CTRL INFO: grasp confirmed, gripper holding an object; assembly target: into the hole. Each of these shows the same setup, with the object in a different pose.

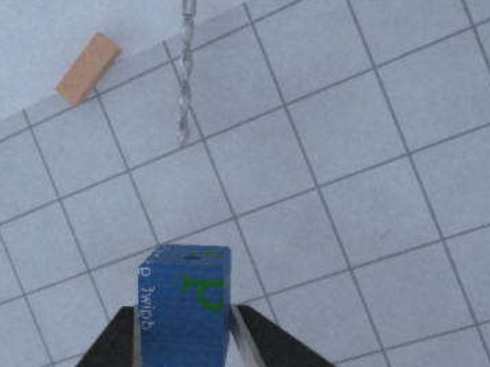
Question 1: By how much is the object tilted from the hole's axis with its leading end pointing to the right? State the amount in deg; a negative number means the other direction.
-3

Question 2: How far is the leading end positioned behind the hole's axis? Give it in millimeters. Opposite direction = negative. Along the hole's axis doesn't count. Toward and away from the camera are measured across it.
3

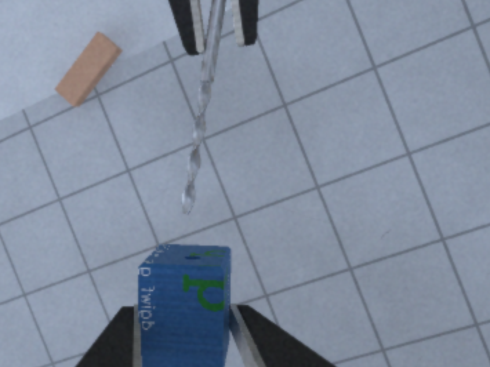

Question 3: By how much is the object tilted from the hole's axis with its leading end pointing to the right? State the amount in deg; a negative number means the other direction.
-8

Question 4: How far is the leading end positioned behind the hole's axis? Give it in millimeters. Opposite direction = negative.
-2

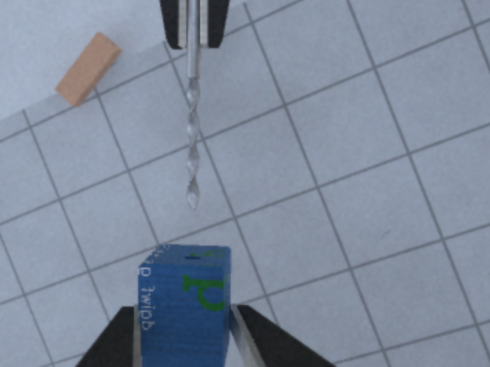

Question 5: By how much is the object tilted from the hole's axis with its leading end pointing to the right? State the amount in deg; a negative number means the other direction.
0

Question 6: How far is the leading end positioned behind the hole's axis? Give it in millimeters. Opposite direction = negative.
0

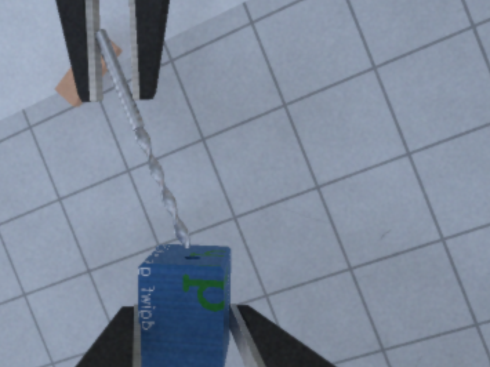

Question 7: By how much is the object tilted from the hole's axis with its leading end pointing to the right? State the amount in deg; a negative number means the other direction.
22

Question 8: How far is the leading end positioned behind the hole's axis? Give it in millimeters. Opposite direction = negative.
-1

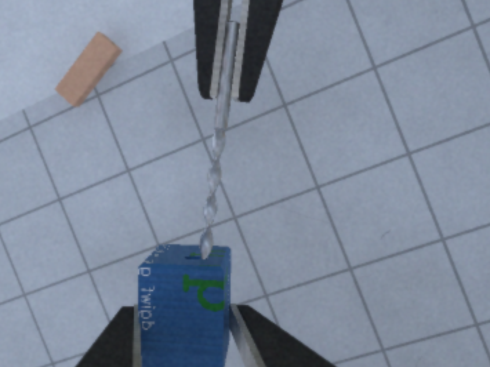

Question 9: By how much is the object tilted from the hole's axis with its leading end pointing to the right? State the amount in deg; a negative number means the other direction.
-7

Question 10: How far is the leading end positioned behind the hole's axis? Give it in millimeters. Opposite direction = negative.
-2

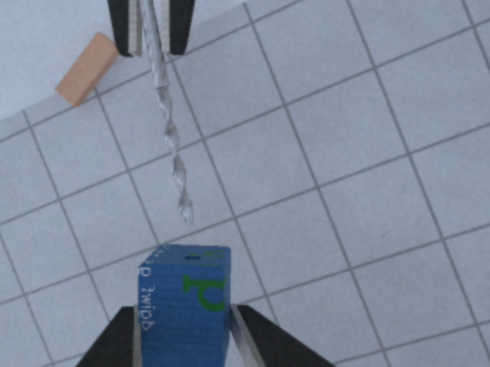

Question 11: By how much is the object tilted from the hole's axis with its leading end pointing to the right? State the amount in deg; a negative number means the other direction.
11

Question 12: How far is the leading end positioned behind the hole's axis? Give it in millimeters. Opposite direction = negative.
-9
